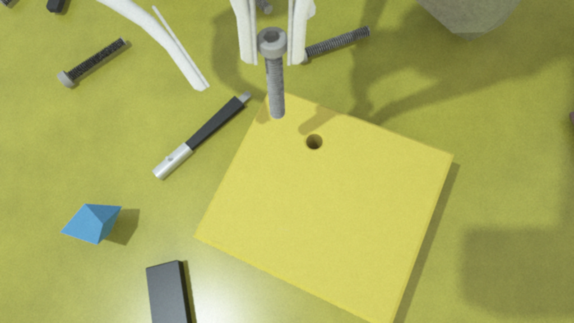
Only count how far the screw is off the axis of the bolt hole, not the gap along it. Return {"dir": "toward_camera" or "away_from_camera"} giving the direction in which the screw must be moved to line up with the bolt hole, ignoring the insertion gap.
{"dir": "toward_camera"}
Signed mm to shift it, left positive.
-13 mm
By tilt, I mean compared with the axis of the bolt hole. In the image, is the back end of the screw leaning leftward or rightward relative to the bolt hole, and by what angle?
Rightward, 5°
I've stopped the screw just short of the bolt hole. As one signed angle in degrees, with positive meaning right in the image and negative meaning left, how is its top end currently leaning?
5°
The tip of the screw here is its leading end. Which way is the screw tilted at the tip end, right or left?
Left
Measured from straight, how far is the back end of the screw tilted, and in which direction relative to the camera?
7°, away from the camera
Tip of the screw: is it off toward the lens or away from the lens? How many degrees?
Toward the lens, 7°
